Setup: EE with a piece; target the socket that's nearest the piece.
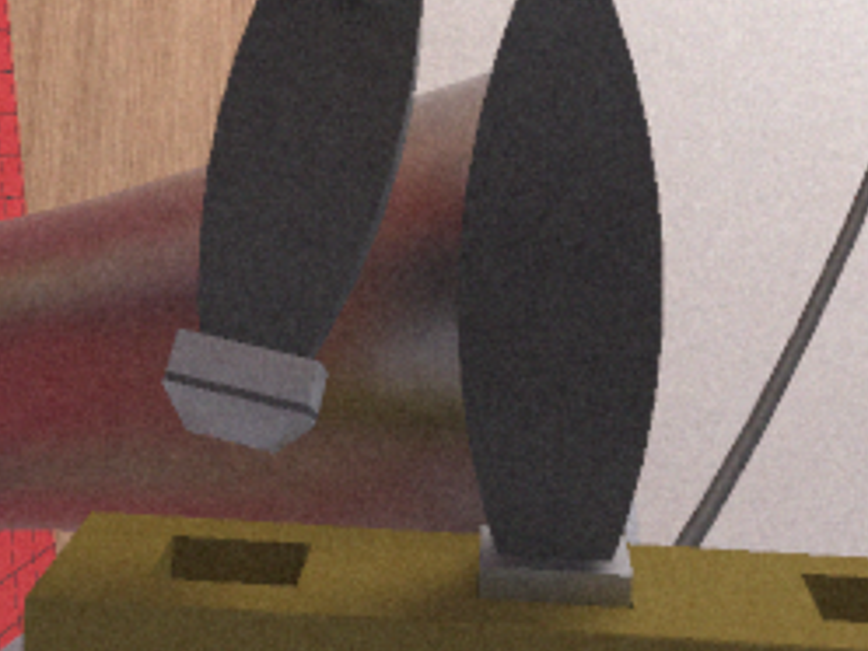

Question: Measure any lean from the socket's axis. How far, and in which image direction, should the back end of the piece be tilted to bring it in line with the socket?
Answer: 14.3° to the left
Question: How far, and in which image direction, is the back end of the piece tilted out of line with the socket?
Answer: 14.3° to the right
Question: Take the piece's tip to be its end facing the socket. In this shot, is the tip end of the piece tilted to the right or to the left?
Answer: It's tilted to the left.
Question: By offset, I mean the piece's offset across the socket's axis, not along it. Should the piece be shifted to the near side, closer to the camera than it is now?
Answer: No
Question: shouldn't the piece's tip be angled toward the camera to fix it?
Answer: no
